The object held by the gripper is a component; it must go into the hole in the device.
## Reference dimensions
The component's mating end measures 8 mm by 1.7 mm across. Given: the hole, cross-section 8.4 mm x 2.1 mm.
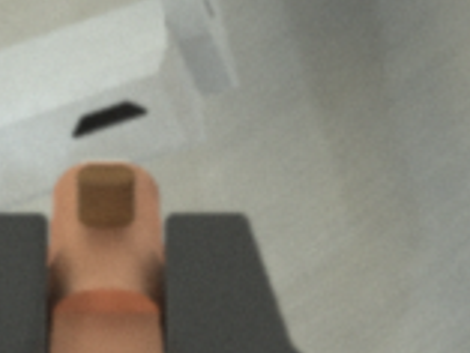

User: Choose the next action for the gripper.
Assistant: Twist the component 21° counterclockwise, as seen from its back end. Then push it straight in.
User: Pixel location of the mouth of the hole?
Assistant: [107, 117]
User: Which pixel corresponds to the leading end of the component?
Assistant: [106, 164]
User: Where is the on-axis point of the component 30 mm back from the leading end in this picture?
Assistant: [106, 339]
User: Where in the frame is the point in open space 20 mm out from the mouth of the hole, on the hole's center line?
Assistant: [108, 214]
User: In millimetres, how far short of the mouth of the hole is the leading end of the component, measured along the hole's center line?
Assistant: 10.5 mm
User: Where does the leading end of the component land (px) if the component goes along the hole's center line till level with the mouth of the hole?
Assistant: [106, 116]
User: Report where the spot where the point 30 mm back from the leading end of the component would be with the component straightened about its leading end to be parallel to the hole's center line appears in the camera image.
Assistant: [106, 339]
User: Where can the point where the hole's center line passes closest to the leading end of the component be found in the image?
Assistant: [107, 165]
